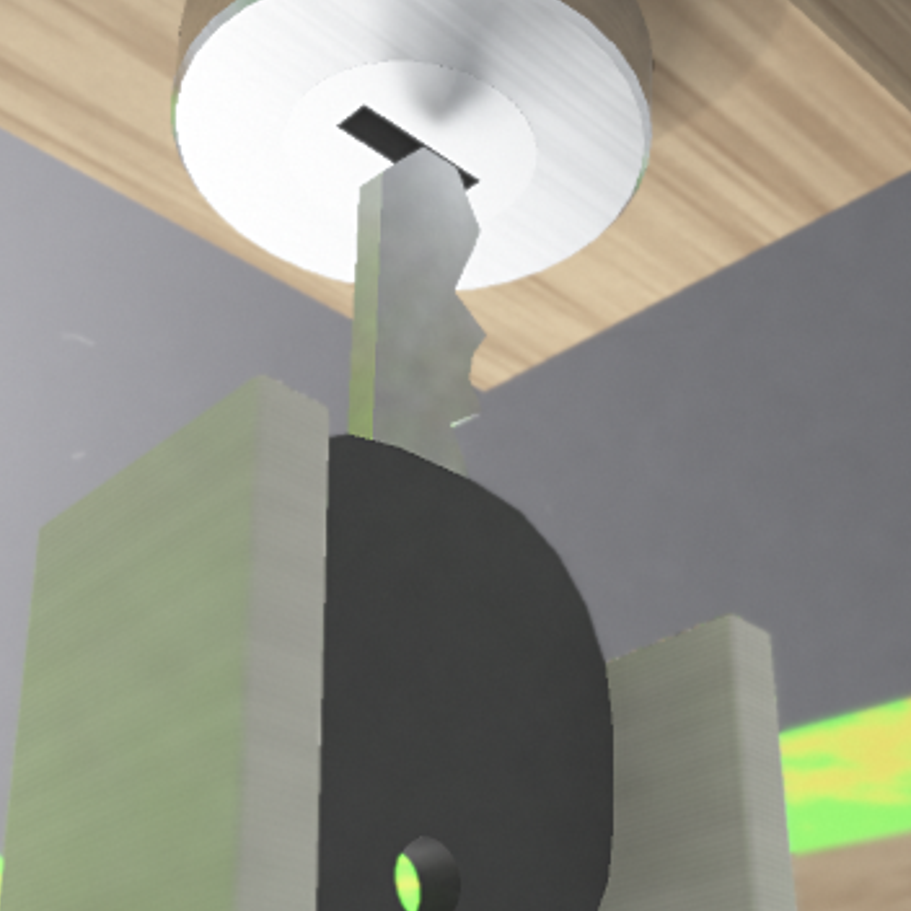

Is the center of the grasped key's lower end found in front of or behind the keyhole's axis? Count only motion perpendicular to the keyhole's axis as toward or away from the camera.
In front
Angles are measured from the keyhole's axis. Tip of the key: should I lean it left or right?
Right.
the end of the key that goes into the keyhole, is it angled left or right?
left
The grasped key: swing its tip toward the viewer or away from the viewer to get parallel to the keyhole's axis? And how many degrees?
Away, 2°
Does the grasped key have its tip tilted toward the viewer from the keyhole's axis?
Yes
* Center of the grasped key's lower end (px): (428, 165)
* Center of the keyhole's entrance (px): (409, 153)
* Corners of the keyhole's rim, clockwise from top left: (335, 125), (364, 102), (481, 180), (451, 200)
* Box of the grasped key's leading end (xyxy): [399, 147, 456, 183]
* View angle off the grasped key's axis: 53°
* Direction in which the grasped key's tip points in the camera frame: [0.03, -0.95, 0.30]
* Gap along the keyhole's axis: 2 mm
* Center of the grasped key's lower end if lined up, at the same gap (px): (407, 179)
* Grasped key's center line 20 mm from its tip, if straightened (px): (405, 494)
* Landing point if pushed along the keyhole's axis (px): (429, 139)
